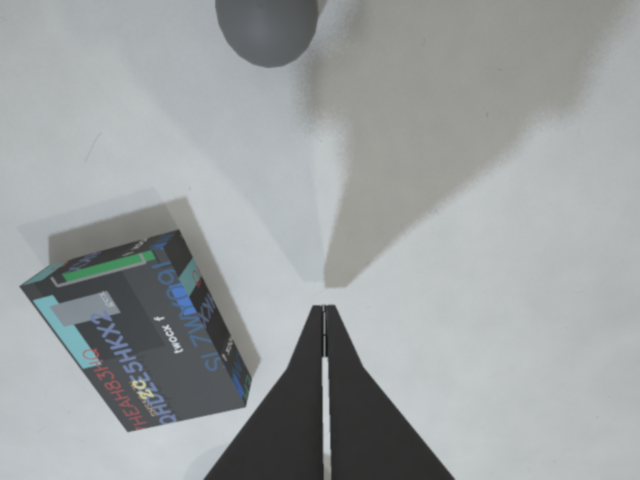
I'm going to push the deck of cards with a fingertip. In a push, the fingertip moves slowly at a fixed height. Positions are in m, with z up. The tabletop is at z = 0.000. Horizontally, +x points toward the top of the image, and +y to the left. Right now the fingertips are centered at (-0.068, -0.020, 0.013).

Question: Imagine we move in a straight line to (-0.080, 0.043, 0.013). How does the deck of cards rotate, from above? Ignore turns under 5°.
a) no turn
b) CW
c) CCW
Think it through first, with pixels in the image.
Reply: The push goes from (324, 314) to (180, 337).
In the image, it goes mostly left.
The center of mass is at (151, 338). Projected to the push's height, it's at (147, 344).
The push's line passes through the center of mass.
Pushing left, through the center of mass, slides it with almost no turn.
Answer: a

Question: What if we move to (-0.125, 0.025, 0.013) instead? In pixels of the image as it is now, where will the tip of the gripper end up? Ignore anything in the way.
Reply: (233, 408)
